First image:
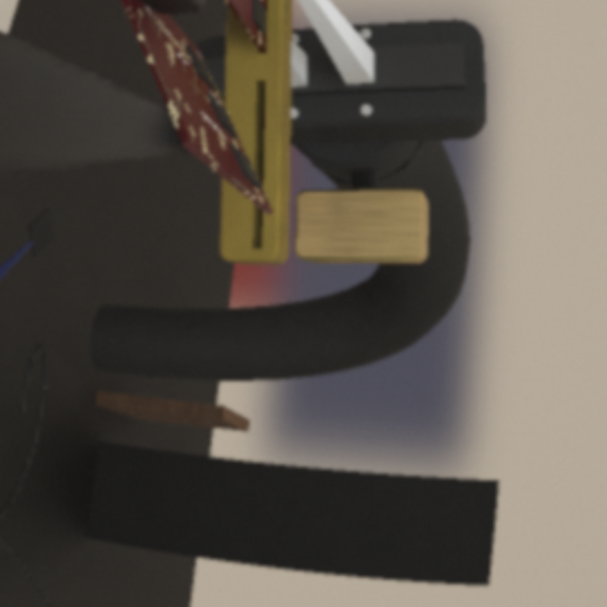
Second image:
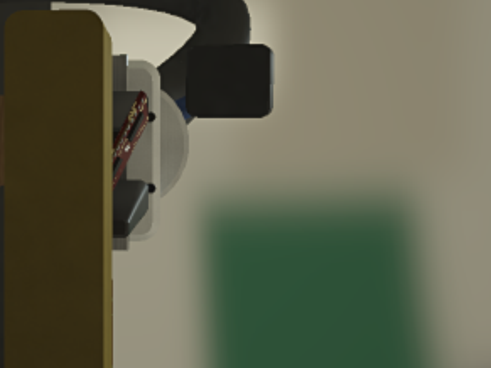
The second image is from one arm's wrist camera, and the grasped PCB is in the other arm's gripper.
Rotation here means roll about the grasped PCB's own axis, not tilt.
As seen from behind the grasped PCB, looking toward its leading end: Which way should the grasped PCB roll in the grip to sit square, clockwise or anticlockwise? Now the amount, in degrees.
27 degrees clockwise
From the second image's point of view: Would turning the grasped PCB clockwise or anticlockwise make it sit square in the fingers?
Anticlockwise
